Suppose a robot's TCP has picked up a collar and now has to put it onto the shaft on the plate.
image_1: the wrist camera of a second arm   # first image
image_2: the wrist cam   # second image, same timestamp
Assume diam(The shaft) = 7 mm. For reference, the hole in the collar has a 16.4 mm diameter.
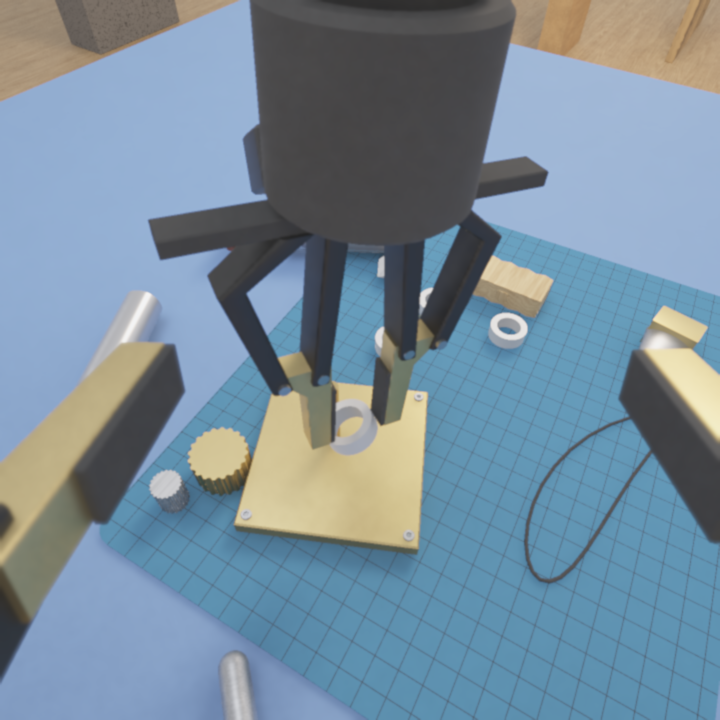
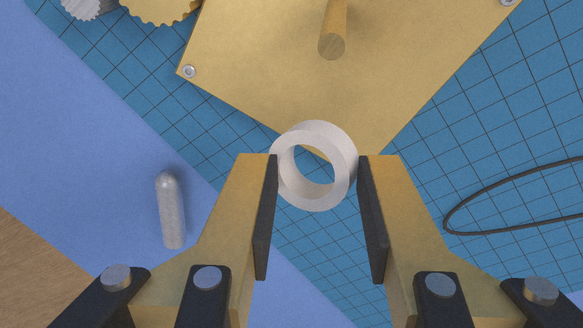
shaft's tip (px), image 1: [331, 386]
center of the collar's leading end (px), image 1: [353, 432]
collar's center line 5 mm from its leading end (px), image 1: [349, 426]
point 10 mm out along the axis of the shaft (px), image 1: [330, 374]
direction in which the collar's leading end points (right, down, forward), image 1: [0.33, 0.61, 0.72]
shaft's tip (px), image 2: [331, 47]
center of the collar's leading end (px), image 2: [319, 159]
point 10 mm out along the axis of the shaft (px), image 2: [329, 60]
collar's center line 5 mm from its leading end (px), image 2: [312, 165]
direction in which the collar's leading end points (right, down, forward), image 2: [0.43, -0.39, 0.82]
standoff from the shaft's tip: 4.4 mm
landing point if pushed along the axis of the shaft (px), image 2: [320, 151]
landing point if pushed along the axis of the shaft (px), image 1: [353, 437]
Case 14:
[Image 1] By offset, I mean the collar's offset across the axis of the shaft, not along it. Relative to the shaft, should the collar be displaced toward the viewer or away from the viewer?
Away from the viewer
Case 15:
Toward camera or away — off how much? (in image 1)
29.8 mm toward the camera.
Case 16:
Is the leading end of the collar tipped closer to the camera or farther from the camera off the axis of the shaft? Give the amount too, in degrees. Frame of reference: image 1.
2.0° closer
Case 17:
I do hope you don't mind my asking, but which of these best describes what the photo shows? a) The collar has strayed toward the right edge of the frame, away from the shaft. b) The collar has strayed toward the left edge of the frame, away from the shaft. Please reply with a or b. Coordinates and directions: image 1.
a
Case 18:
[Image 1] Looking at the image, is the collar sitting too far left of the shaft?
No
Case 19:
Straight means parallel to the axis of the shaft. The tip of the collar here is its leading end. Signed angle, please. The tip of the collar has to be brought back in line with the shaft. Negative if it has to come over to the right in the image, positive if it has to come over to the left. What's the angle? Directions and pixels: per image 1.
19.7°
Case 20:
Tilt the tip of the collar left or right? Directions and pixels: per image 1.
Left
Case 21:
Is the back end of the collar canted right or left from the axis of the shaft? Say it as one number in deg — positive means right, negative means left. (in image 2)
-18.3
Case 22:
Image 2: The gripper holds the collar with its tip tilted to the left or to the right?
The tip is tilted to the right.
